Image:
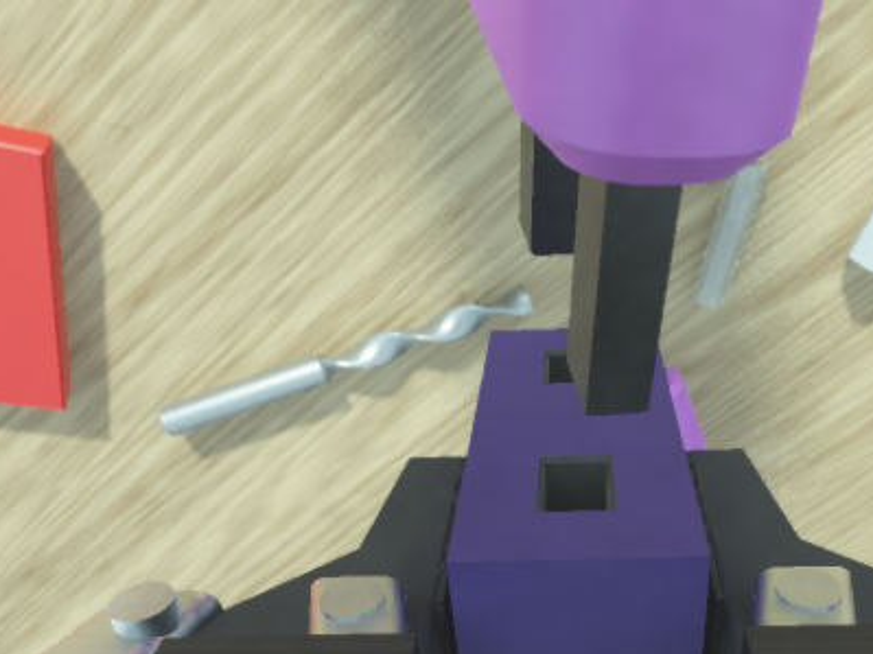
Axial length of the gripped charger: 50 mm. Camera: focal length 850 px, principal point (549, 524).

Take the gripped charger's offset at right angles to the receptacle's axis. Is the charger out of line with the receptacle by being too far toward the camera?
Yes
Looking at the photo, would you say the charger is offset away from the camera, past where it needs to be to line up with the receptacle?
No
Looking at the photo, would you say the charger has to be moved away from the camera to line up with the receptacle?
Yes
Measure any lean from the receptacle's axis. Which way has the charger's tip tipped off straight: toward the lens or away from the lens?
Away from the lens, by 9°.
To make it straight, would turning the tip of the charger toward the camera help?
Yes
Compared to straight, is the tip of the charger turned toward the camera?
No
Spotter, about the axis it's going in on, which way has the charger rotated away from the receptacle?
Counterclockwise
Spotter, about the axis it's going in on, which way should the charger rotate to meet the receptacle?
Clockwise
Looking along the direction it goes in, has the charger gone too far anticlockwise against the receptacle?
Yes
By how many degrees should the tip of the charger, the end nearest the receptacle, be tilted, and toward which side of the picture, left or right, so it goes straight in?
5° to the right
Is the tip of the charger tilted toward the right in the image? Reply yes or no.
no
